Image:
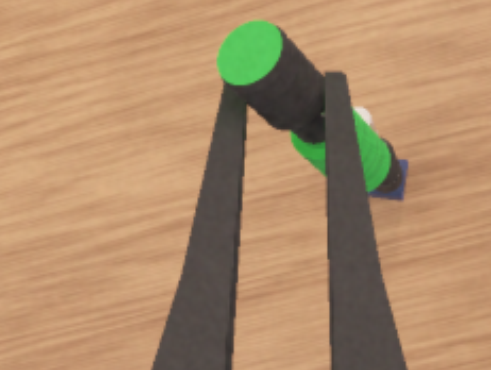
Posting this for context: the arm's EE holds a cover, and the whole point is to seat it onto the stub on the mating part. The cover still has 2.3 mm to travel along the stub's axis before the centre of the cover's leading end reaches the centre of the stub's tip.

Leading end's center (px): x=360, y=164
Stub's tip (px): x=358, y=119
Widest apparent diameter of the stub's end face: 25 px
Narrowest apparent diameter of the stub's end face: 24 px
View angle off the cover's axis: 31.9 degrees
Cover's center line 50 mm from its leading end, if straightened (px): x=323, y=102

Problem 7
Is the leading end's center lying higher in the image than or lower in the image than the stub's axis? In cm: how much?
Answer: Lower, 1.08 cm

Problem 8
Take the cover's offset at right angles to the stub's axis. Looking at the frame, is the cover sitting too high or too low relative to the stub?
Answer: Too low

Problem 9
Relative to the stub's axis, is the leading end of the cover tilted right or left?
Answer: Right

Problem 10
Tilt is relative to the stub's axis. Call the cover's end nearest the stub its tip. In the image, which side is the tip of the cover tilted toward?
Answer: Right

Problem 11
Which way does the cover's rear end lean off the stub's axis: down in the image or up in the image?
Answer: Up

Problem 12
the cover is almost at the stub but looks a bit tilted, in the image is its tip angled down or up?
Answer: its tip is angled down.
